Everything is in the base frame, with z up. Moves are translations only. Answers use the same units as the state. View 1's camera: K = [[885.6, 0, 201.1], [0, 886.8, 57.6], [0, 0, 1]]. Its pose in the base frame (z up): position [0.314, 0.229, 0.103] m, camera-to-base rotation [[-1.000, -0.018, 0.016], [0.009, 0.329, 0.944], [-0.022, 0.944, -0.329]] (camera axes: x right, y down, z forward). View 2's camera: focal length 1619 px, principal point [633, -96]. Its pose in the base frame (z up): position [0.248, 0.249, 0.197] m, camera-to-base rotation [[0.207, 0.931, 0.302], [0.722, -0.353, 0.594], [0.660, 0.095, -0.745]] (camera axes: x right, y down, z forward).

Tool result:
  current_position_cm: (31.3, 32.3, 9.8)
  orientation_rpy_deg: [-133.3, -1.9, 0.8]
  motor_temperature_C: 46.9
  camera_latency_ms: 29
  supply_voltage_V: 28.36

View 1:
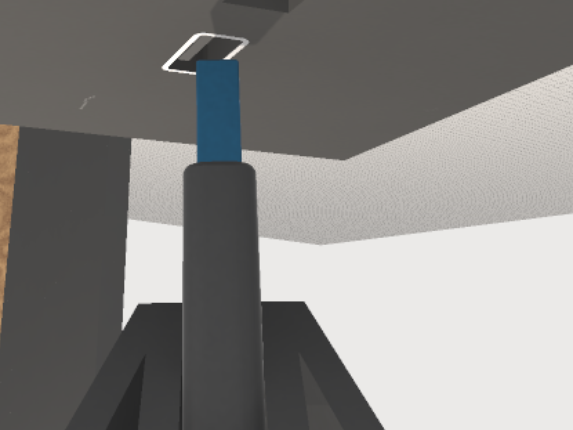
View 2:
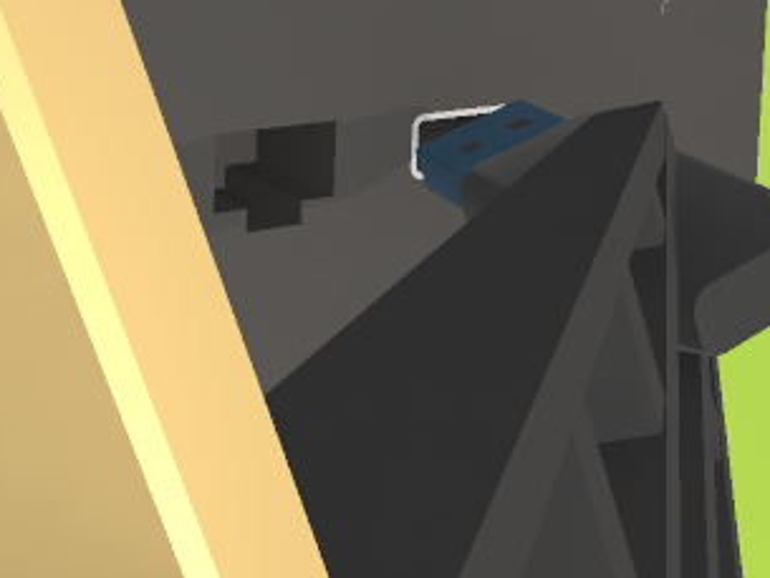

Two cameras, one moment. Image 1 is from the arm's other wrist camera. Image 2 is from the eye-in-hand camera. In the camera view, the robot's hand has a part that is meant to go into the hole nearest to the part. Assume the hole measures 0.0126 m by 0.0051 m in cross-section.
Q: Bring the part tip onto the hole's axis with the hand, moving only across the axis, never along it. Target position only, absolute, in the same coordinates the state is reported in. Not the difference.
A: (31.5, 32.5, 9.8)
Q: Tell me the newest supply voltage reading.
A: 28.36 V
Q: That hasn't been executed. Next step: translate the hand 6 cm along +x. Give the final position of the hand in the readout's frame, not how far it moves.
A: (37.3, 32.3, 9.8)
